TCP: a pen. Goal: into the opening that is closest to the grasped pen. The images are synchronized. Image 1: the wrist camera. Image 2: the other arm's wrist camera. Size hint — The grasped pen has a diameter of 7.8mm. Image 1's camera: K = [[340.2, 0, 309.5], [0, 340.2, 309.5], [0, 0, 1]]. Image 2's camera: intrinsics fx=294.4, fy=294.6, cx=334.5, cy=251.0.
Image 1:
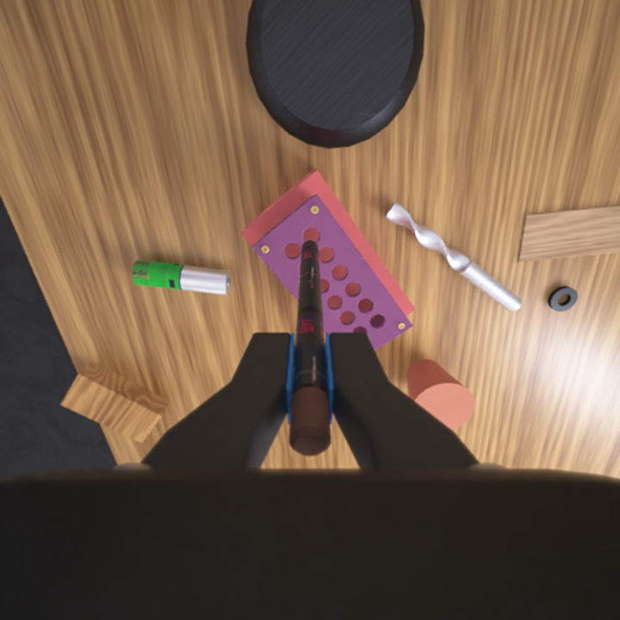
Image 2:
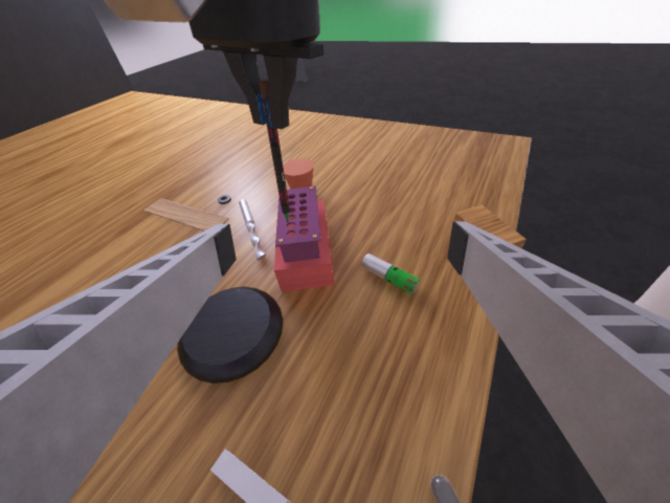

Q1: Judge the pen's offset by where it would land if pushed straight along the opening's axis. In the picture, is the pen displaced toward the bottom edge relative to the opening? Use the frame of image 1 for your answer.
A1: No
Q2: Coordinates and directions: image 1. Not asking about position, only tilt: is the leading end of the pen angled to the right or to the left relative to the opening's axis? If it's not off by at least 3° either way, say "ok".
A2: ok
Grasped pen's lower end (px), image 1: (310, 239)
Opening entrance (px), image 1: (311, 236)
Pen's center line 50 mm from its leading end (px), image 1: (310, 281)
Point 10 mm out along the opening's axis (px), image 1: (311, 240)
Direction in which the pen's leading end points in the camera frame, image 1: [0.00, -0.48, 0.88]
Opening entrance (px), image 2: (291, 233)
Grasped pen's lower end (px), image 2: (287, 222)
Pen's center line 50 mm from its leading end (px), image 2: (280, 175)
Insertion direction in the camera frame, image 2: [0.08, 0.70, 0.71]
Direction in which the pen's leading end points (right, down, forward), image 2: [0.03, 0.74, 0.67]
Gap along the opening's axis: 15 mm
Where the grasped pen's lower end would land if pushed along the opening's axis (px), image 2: (290, 234)
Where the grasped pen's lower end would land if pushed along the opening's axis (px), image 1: (309, 233)
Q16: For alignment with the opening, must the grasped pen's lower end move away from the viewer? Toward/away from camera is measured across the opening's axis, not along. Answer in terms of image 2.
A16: Yes
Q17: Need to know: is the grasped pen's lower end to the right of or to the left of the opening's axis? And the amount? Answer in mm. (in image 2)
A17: 0 mm
